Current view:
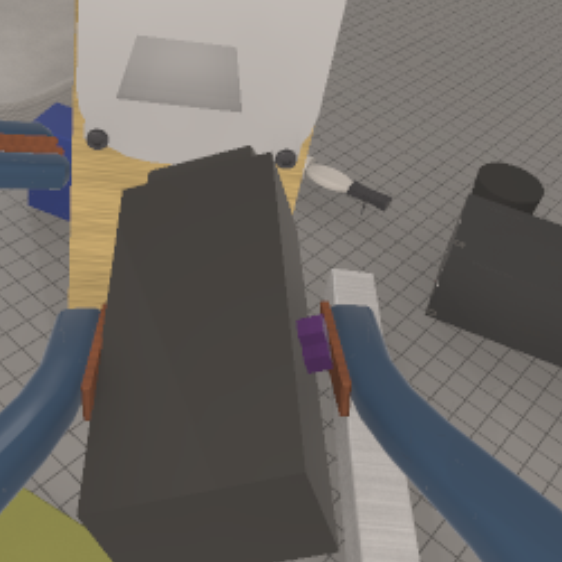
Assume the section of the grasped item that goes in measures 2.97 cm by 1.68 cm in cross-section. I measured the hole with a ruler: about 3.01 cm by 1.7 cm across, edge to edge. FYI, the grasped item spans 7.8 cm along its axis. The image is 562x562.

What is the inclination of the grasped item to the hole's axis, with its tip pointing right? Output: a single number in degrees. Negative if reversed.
0.0
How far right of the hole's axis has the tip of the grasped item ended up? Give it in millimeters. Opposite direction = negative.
7
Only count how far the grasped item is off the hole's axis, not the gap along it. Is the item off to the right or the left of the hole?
It's off to the right.
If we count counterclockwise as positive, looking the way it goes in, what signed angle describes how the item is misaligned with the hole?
24.8°
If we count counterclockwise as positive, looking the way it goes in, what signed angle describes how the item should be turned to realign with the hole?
-24.8°
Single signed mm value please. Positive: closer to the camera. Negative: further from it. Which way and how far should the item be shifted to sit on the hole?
11
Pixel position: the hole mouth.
[183, 74]
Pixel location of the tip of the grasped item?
[211, 187]
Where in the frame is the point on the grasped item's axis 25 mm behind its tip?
[211, 268]
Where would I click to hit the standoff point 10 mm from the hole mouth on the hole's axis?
[182, 96]
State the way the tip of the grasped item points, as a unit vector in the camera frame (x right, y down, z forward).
[-0.03, -0.62, 0.78]
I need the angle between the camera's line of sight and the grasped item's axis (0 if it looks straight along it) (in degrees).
37.2
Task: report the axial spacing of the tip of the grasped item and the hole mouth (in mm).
29
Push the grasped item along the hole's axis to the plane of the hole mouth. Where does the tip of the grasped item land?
[211, 114]
